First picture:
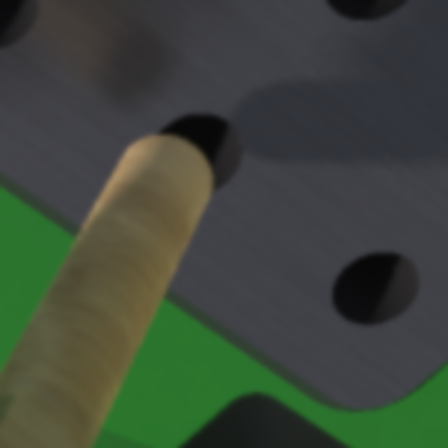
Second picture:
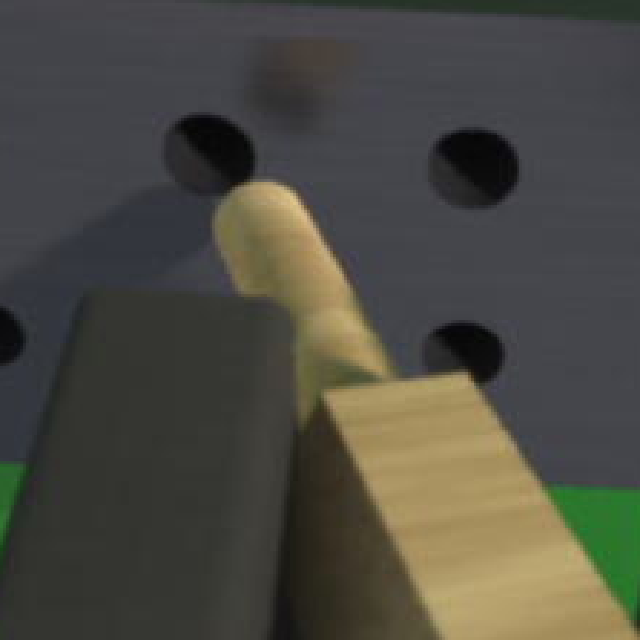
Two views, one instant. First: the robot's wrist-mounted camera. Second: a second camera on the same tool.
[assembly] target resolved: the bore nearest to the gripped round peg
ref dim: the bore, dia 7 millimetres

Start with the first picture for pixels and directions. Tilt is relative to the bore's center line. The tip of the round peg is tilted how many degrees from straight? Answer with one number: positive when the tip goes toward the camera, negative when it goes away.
-8°
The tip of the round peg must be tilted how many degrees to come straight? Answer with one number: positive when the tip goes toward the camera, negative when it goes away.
+8°
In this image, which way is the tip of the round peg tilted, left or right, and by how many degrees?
Right, 20 degrees
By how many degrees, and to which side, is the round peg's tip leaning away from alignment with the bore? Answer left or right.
20 degrees, right
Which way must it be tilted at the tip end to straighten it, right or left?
left
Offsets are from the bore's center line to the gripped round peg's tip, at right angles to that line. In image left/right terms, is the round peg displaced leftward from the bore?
Yes
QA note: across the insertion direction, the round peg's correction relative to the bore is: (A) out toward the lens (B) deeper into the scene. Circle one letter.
B
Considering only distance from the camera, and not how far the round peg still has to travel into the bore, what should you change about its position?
Move it farther from the camera
